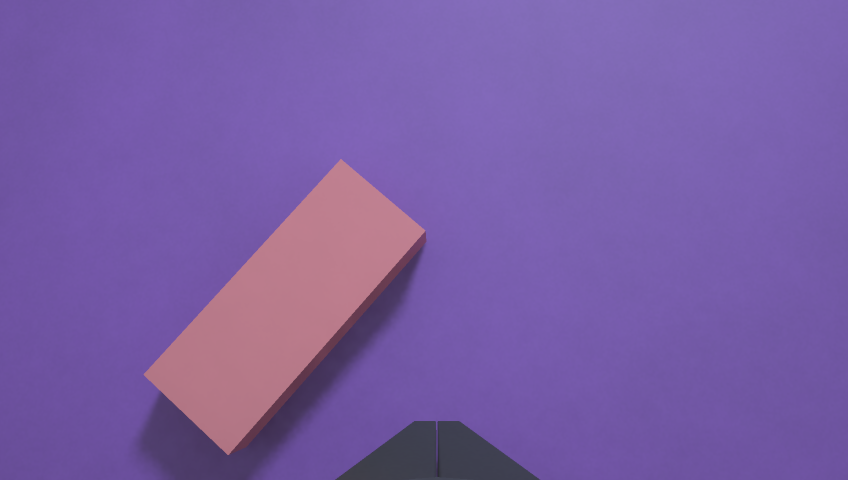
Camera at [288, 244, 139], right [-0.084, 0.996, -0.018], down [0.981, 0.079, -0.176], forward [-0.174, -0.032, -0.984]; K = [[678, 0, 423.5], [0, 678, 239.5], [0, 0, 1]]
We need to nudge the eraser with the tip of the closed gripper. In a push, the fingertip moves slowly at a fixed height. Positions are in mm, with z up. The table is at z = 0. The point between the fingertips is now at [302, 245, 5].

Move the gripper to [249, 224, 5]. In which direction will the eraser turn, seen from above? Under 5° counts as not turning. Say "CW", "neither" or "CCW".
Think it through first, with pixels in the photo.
The push goes from [436, 432] to [352, 160].
In the photo, it goes mostly up.
The center of mass is at [293, 304].
The push's line passes right of the center of mass.
Pushing up, right of the center of mass, turns it counterclockwise.
Answer: CCW
